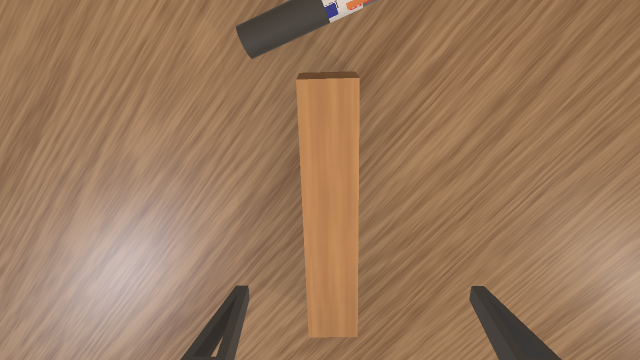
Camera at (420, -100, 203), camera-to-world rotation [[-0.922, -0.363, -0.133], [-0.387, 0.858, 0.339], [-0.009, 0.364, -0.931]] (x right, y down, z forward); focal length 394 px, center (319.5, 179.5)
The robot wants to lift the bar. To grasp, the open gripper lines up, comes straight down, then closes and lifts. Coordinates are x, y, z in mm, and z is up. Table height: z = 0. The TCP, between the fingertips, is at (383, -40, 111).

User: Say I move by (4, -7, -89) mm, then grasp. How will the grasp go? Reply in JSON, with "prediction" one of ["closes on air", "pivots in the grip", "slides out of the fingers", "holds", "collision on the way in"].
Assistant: {"prediction": "holds"}

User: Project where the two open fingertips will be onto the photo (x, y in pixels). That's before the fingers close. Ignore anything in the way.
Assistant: (278, 162) and (406, 162)

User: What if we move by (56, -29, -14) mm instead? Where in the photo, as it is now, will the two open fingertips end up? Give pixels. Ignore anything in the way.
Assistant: (99, 112) and (327, 111)

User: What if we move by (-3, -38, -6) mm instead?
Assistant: (311, 173) and (547, 173)
